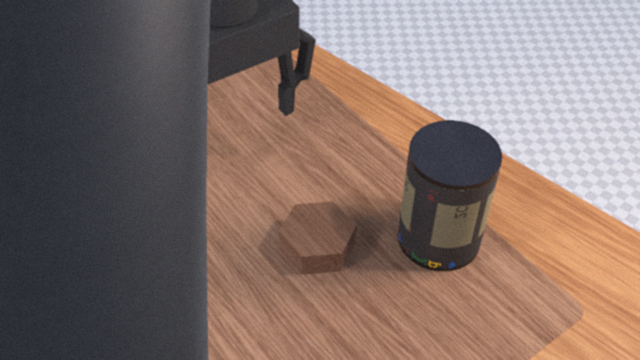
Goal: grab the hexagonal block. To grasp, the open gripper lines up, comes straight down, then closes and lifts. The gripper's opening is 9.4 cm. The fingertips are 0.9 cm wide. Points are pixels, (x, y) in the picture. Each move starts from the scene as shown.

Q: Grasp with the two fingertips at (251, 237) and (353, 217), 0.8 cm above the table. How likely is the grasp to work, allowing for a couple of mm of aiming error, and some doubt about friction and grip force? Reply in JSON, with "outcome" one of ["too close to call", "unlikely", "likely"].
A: {"outcome": "too close to call"}

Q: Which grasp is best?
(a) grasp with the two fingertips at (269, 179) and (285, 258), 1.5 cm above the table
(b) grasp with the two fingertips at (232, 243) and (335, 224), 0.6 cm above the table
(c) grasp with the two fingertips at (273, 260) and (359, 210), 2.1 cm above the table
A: (c)

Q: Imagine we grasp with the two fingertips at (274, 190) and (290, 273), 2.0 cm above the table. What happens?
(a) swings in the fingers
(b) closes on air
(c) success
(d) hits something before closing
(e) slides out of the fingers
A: e

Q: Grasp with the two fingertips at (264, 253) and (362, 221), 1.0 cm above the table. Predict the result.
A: It's held firmly, and lifts cleanly.

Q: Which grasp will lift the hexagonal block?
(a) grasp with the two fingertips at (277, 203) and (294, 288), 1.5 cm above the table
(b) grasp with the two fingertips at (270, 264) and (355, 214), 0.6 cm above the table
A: (b)

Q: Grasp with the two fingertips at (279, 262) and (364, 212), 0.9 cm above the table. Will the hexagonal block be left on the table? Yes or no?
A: No

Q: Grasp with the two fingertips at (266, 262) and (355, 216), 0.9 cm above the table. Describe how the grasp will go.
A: It's held firmly, and lifts cleanly.
